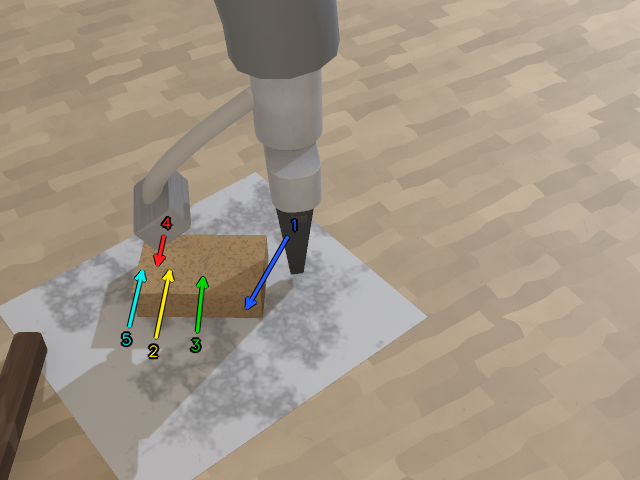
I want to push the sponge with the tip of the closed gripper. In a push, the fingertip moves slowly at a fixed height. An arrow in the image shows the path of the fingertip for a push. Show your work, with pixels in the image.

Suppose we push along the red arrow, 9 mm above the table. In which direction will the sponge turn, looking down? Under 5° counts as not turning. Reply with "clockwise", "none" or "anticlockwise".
Center of mass: [203, 275]
Path: [163, 236] to [157, 264]
Looking along the push, its line passes 40 mm right of the center of mass.
Pushing on the right turns it counterclockwise.
Answer: anticlockwise
